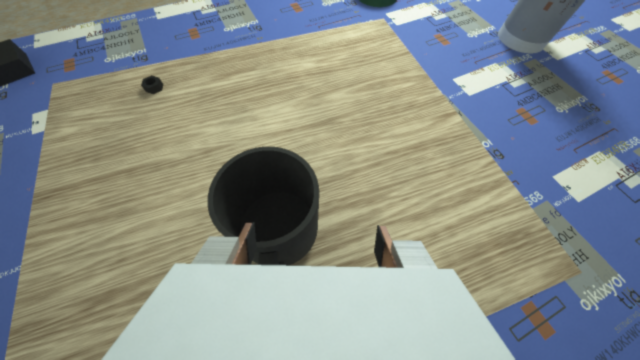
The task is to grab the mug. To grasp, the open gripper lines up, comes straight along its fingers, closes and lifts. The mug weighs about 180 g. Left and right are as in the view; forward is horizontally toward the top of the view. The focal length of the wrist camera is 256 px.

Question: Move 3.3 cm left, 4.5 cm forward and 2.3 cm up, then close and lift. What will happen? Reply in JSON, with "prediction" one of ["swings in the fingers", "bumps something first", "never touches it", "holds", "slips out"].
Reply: {"prediction": "never touches it"}

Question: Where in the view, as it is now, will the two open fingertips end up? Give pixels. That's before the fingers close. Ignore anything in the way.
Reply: (198, 149) and (319, 152)
